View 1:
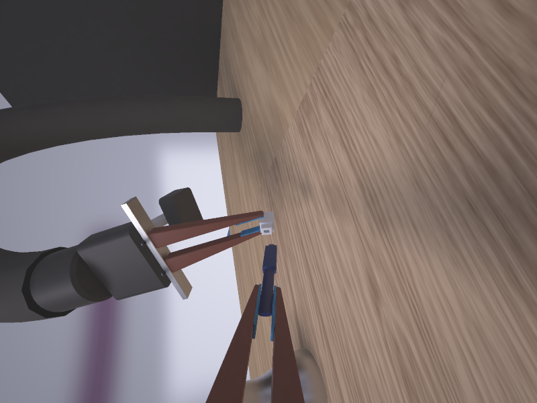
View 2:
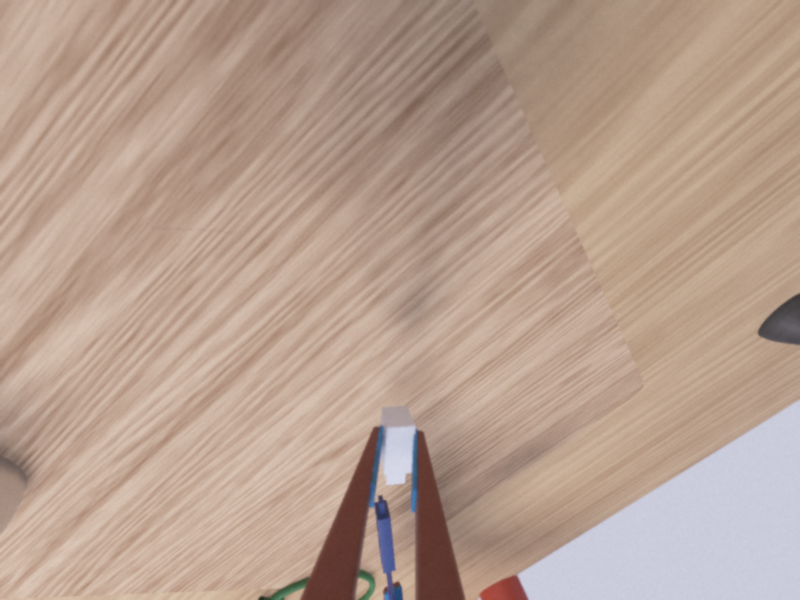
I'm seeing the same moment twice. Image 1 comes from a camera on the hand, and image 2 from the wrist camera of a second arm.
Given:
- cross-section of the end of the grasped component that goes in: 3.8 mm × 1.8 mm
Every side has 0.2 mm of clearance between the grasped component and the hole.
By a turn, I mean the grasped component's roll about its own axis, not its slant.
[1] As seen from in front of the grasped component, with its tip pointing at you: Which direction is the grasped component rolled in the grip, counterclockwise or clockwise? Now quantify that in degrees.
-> clockwise, 7°
